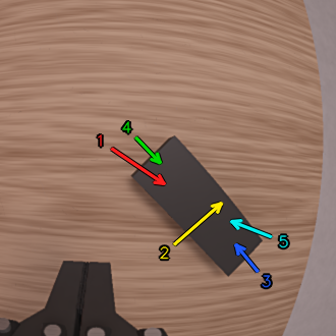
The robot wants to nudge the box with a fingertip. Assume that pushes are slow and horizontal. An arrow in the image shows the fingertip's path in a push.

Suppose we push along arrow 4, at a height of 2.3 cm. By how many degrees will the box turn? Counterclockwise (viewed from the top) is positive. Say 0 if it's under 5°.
0
